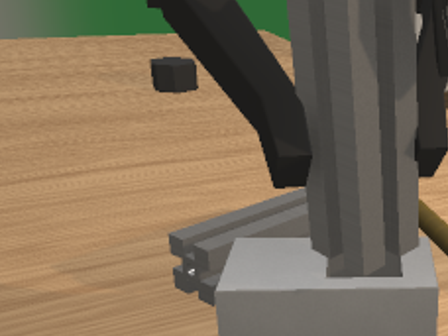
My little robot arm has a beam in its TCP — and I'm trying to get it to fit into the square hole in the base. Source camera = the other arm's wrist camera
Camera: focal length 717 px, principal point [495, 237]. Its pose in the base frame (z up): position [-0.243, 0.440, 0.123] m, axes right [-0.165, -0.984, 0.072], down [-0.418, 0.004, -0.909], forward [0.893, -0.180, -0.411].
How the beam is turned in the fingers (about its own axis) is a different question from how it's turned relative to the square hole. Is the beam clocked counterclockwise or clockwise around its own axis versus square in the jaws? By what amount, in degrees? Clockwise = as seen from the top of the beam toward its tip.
29° counterclockwise
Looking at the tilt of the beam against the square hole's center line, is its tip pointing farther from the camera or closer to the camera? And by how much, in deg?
5° farther
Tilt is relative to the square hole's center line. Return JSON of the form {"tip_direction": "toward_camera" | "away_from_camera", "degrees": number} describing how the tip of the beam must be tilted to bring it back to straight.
{"tip_direction": "toward_camera", "degrees": 5}
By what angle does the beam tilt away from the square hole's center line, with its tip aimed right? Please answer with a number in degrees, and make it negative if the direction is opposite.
+3
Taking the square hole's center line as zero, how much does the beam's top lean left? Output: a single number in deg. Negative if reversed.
+3
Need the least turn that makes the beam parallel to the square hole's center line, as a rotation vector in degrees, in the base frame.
[3, 5, 0]
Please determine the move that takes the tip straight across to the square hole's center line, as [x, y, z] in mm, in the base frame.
[8.1, 0.4, 0.0]
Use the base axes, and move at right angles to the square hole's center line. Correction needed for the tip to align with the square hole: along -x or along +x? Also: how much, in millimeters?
8.1 mm +x
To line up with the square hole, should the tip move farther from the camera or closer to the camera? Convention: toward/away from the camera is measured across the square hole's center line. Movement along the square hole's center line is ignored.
Farther
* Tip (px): [365, 247]
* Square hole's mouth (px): [364, 260]
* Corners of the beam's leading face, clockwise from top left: [311, 249], [367, 222], [419, 246], [364, 276]
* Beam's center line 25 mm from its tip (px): [361, 162]
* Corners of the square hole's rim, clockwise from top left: [328, 245], [399, 244], [402, 276], [325, 277]
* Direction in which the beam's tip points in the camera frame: [-0.04, 0.86, 0.50]
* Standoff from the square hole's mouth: 7.8 mm
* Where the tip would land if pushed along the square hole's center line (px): [366, 273]
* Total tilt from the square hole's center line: 6°
